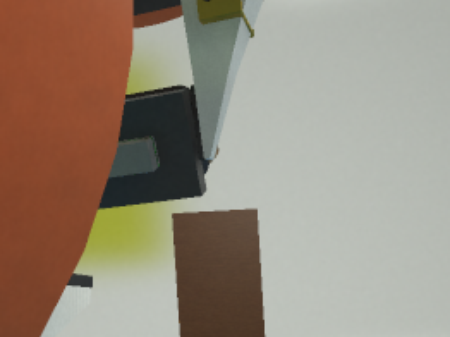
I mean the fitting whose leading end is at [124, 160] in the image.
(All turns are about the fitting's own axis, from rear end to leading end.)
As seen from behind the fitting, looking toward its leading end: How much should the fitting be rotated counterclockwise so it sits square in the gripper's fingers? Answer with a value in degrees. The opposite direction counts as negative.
0

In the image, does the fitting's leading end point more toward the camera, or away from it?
Toward

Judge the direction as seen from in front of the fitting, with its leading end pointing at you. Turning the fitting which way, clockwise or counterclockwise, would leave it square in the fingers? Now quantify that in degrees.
0°
